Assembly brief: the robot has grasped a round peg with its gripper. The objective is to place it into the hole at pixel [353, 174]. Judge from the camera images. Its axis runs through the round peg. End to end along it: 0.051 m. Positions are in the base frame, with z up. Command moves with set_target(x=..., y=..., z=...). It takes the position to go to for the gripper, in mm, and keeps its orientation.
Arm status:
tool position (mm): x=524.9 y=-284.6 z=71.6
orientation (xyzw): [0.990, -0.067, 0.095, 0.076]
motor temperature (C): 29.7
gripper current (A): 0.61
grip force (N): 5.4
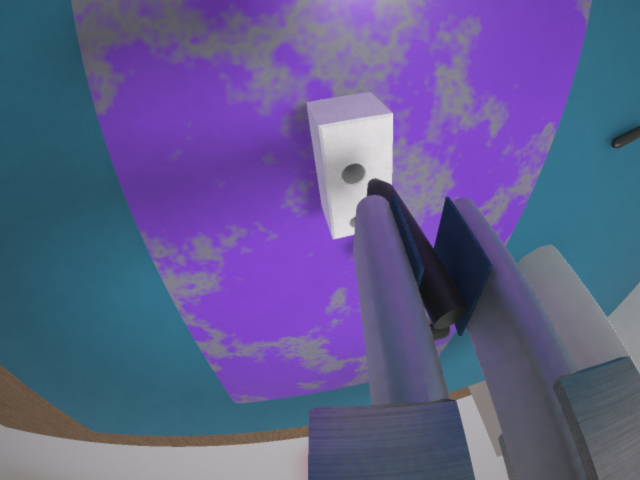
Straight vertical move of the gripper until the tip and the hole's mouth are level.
set_target(x=524.9, y=-284.6, z=48.9)
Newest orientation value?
[0.990, -0.067, 0.095, 0.076]
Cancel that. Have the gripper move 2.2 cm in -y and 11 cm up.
set_target(x=524.9, y=-306.6, z=181.6)
